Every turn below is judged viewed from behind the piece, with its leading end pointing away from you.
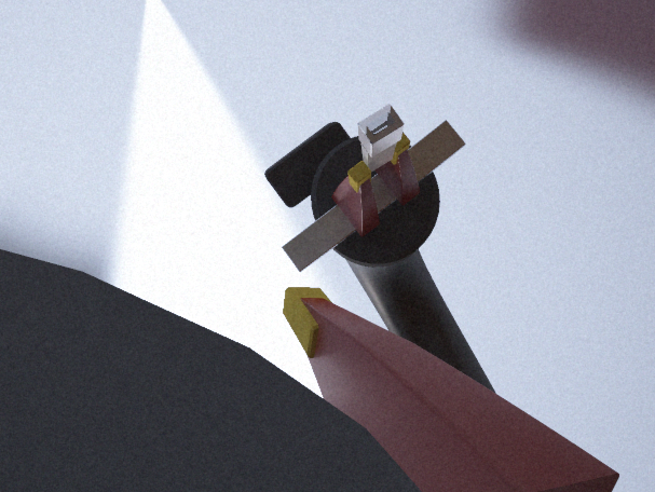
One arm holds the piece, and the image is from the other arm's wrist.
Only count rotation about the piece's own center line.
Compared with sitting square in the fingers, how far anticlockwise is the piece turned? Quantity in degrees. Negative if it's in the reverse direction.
5.9

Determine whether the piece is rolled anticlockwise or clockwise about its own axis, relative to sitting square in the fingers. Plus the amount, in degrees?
anticlockwise, 5.9 degrees
